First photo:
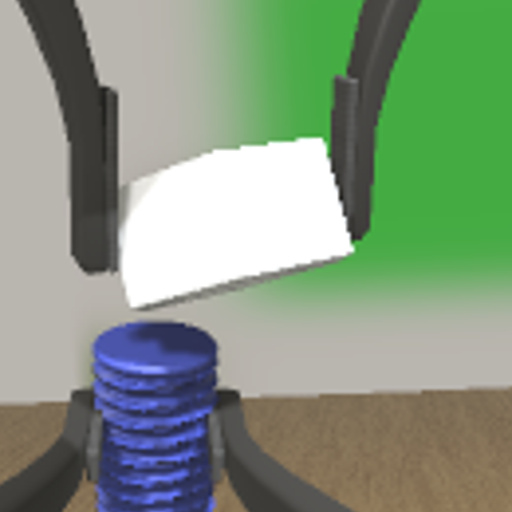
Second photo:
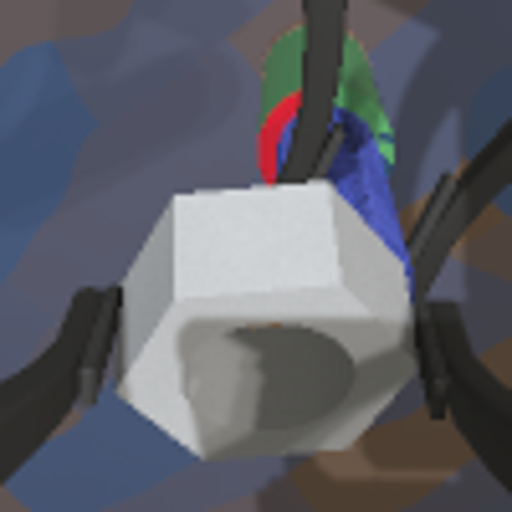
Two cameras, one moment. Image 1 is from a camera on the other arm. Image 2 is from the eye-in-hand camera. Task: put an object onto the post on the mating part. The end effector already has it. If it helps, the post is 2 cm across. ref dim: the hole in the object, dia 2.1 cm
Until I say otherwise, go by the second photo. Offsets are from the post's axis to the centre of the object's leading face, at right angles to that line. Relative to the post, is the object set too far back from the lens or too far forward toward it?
Too far forward toward the lens, 6.6 mm.
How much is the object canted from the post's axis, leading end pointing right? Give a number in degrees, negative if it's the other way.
-3
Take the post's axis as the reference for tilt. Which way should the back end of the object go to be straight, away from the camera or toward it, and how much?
Toward the camera, 27 degrees.
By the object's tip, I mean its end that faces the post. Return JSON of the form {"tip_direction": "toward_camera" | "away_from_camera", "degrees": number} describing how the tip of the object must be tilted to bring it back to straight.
{"tip_direction": "away_from_camera", "degrees": 27}
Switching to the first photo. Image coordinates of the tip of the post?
(155, 342)
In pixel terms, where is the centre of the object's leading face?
(241, 284)
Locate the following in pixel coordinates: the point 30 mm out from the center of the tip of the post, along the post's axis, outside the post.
(155, 148)
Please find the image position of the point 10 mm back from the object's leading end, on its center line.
(224, 219)
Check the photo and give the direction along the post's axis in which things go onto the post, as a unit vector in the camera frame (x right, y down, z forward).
[0.00, 0.93, 0.37]
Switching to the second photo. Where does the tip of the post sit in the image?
(343, 292)
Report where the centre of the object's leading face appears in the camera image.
(260, 276)
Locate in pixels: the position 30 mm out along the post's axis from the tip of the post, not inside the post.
(354, 388)
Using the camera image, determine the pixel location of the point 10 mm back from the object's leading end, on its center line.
(264, 335)
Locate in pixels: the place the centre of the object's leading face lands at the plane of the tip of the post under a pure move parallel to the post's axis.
(261, 251)
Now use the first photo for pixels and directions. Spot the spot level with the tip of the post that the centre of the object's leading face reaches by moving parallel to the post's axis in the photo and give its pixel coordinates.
(239, 344)
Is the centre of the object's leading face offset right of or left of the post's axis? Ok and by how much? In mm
12.8 mm right
